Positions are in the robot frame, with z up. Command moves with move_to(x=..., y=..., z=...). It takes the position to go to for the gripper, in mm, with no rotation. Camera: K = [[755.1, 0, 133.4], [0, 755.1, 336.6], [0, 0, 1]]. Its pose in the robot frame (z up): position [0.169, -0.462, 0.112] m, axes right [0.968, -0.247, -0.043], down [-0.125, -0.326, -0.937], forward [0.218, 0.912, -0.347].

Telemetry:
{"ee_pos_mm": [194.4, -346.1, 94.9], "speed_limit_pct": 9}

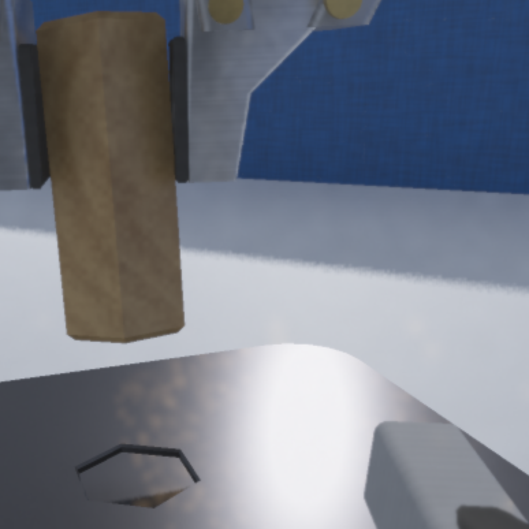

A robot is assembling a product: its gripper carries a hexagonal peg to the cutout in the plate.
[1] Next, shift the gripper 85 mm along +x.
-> move_to(x=279.4, y=-346.1, z=94.9)

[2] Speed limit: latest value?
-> 9%
